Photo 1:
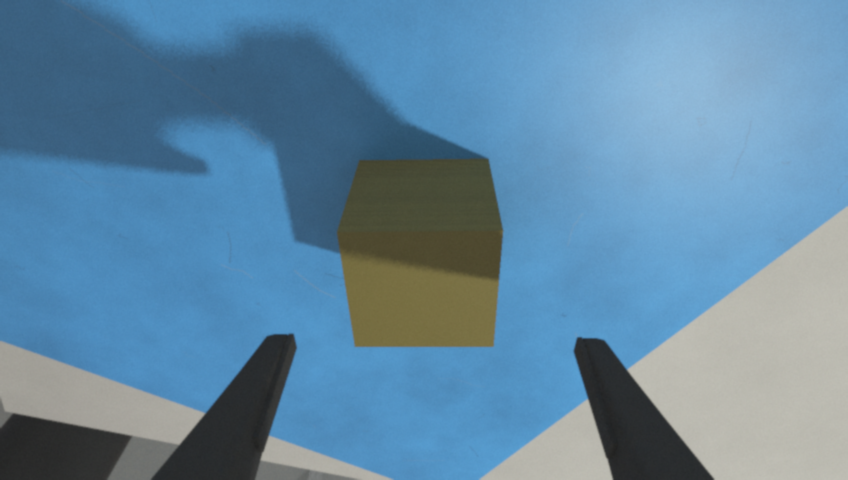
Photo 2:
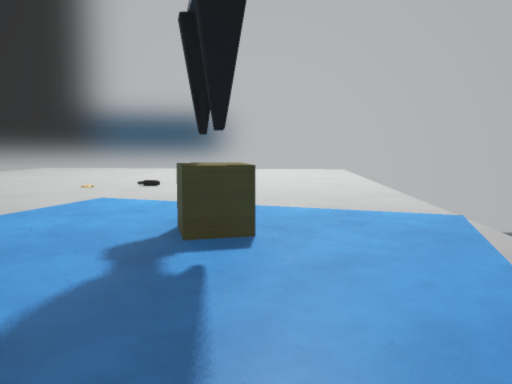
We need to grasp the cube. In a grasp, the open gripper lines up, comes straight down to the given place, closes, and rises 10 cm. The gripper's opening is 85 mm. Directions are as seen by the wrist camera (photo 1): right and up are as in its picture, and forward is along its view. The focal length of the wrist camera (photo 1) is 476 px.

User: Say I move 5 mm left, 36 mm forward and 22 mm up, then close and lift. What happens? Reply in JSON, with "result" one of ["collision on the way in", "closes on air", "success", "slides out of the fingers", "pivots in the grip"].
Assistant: {"result": "success"}
